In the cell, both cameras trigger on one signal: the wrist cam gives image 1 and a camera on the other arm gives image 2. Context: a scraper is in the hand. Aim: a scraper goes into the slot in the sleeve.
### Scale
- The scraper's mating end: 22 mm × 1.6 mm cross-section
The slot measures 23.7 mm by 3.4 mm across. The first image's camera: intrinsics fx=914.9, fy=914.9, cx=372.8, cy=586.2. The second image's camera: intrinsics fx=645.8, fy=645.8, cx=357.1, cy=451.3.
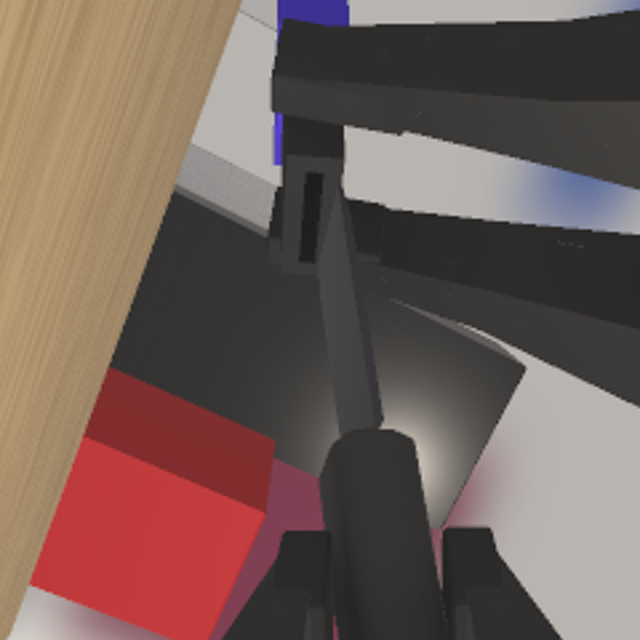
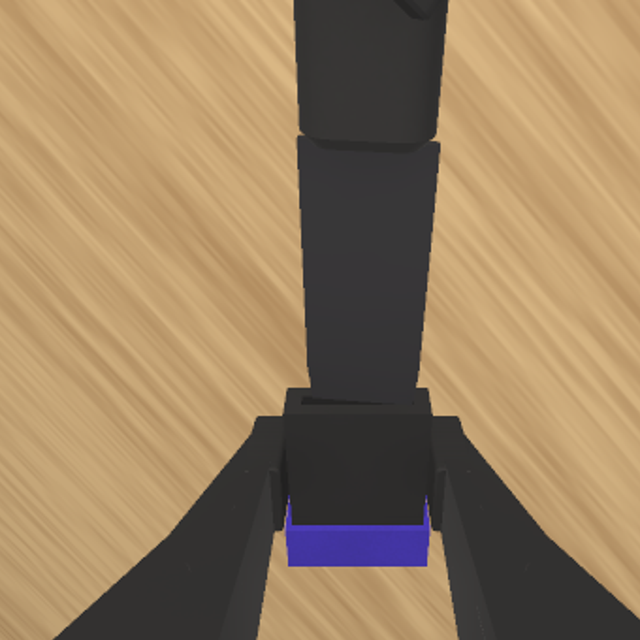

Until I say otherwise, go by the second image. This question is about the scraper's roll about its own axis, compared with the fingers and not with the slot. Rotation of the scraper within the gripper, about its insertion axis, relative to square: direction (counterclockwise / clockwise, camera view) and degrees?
clockwise, 15°
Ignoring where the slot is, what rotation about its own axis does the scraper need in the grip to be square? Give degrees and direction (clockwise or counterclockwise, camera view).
15° counterclockwise
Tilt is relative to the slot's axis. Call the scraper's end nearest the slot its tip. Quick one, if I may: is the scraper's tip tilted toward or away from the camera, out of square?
Away
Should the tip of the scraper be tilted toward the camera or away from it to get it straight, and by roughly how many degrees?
Toward the camera, 6°
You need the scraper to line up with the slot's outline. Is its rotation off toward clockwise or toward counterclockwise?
It's off toward clockwise.
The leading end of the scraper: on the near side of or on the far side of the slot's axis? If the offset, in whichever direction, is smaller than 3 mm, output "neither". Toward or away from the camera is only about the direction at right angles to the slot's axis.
Near side
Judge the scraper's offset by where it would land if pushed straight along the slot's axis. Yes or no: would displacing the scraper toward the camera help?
No
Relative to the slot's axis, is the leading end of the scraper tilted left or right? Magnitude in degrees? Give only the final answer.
Left, 1°
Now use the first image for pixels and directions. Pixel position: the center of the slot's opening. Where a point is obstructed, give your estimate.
(310, 220)
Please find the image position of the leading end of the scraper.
(330, 227)
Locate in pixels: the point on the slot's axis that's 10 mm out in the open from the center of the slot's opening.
(311, 261)
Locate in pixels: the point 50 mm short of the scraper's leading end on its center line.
(363, 452)
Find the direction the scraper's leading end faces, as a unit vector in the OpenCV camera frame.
[-0.13, -0.92, 0.36]
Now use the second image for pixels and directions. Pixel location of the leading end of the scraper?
(362, 400)
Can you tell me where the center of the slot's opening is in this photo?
(357, 400)
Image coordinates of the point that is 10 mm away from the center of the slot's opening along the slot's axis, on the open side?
(357, 358)
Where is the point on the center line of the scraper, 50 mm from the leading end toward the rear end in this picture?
(368, 142)
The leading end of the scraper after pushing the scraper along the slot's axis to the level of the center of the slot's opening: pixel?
(362, 409)
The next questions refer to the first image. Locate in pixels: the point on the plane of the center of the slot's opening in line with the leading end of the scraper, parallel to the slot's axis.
(329, 218)
